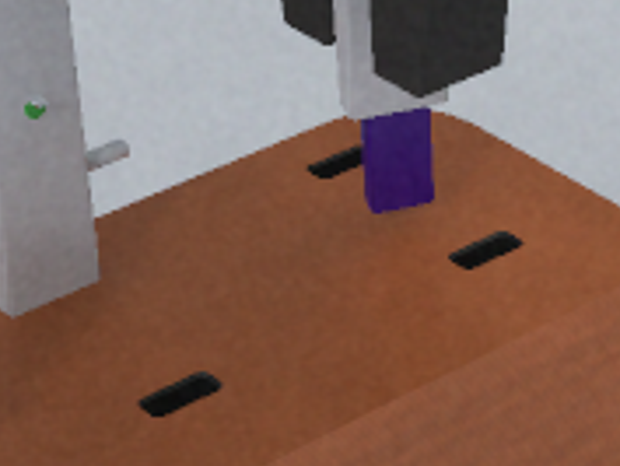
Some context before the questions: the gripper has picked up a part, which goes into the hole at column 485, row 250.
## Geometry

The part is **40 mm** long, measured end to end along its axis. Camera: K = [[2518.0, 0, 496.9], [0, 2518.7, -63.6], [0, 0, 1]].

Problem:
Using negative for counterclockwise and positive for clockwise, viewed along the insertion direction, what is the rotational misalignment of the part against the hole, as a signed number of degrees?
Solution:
+20°
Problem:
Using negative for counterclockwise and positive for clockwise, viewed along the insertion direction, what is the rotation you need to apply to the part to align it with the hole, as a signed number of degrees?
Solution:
-20°
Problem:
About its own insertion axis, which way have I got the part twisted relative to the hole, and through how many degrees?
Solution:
Clockwise, through 20 degrees.
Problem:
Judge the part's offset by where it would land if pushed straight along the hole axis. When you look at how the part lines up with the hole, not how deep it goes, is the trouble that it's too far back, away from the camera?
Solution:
Yes
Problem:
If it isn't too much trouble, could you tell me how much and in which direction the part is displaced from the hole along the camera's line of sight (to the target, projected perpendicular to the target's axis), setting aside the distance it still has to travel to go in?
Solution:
5.3 mm away from the camera
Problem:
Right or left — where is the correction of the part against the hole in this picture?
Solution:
Right
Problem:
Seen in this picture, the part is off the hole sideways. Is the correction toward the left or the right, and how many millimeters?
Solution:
Toward the right, 7.3 mm
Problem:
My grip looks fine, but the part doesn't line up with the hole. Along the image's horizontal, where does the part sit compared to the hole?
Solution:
To the left of it.
